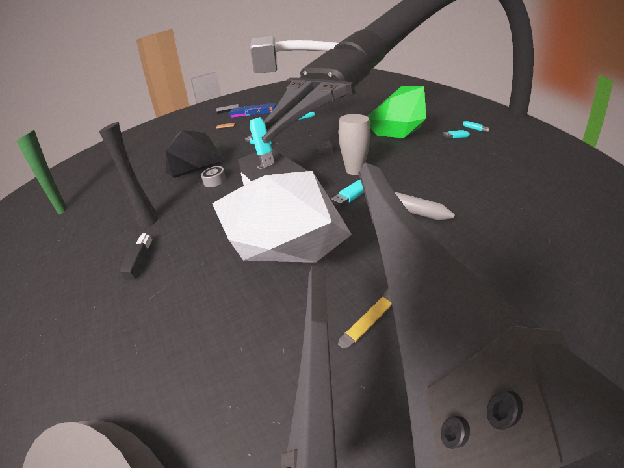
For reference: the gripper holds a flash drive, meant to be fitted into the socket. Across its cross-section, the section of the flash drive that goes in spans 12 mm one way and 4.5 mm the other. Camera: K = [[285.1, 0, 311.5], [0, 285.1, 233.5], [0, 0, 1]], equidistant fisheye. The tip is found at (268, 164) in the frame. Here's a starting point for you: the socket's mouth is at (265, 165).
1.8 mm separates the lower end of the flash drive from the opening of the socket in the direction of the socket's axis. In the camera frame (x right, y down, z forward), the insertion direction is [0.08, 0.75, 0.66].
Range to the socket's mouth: 28.0 cm
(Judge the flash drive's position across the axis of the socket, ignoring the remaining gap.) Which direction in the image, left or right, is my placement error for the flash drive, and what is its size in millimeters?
Right, 3.3 mm
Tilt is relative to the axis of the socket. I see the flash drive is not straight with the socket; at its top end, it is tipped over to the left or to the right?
It is tipped to the left.
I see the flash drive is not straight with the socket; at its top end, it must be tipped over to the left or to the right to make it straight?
It must be tipped to the right.
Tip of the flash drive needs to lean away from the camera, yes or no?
Yes
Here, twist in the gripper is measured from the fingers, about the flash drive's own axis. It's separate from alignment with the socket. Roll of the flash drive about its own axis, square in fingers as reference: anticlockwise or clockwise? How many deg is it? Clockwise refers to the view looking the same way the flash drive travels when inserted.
Hard to tell from this view: probably between 33.0 degrees clockwise and 5.0 degrees anticlockwise. A closer look or another angle would help.
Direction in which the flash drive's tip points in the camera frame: [0.22, 0.86, 0.46]
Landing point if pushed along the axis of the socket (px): (268, 166)
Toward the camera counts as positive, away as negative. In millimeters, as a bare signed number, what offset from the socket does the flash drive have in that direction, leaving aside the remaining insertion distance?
3.8
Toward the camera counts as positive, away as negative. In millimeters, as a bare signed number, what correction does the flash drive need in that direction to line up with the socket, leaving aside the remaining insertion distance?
-3.8
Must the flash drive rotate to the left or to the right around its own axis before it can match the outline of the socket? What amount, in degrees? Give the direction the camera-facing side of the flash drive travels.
Unclear from this view: probably between 33.0 degrees left and 4.0 degrees right. A closer look or another angle would help.
